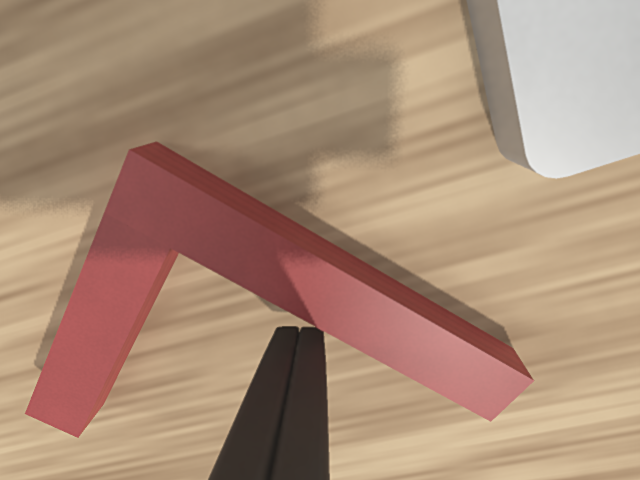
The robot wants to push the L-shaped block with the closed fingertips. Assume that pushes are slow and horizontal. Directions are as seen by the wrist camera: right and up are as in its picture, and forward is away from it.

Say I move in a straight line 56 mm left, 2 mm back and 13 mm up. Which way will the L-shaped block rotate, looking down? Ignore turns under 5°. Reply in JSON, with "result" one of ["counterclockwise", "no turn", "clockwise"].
{"result": "no turn"}

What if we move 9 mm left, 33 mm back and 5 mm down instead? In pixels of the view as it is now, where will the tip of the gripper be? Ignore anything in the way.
(234, 415)
